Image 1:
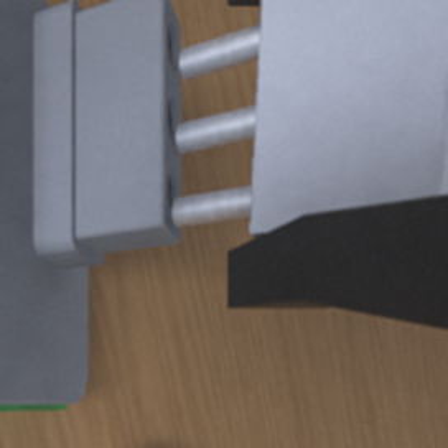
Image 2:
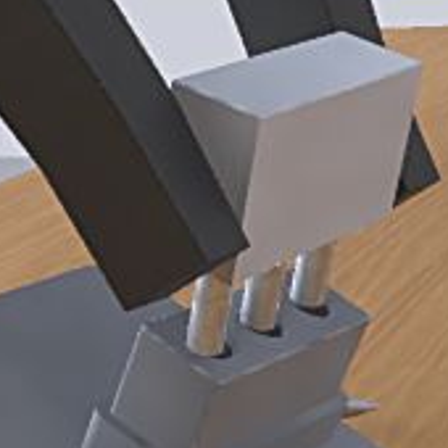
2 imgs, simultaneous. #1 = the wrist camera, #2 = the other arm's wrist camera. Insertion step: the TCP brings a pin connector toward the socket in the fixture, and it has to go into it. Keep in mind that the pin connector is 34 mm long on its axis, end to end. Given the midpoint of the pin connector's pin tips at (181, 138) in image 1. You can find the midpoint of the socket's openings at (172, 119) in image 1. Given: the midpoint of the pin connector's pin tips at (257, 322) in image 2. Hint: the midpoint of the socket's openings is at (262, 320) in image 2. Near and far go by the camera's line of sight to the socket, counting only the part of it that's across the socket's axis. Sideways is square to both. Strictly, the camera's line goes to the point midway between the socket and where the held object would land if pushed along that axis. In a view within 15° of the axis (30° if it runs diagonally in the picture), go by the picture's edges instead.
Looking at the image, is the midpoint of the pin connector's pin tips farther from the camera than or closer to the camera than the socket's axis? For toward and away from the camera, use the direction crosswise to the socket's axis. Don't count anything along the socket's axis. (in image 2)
closer
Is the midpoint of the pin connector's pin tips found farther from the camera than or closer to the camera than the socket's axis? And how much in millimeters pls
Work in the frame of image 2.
closer, 3 mm
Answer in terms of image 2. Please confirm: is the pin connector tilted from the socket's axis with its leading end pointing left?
no
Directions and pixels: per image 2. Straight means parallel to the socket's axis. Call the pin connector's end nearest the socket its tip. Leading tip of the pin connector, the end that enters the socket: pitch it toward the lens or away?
Away
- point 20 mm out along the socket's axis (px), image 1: (316, 87)
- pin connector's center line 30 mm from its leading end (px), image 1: (410, 85)
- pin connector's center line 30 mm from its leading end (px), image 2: (297, 105)
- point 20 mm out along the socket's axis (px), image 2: (314, 191)
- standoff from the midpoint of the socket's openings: 1 mm
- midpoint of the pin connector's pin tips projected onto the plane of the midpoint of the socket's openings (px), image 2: (254, 329)
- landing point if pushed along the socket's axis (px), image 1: (174, 140)
